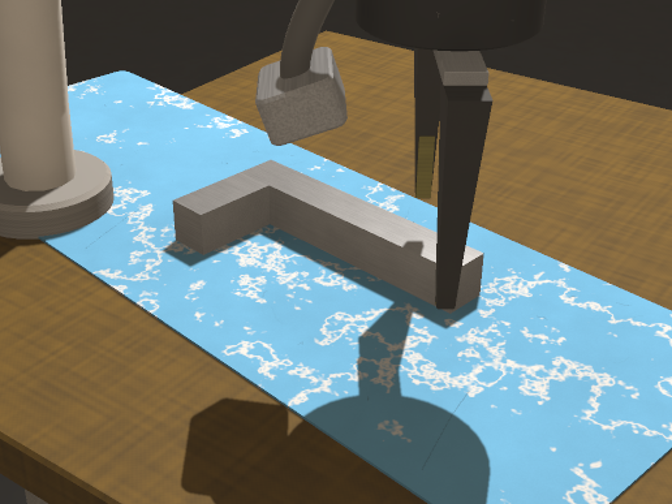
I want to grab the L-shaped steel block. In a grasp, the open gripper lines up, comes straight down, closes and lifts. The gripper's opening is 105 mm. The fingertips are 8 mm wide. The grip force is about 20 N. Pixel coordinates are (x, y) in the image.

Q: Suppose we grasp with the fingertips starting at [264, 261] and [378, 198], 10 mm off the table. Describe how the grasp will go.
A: It's held firmly, and lifts cleanly.
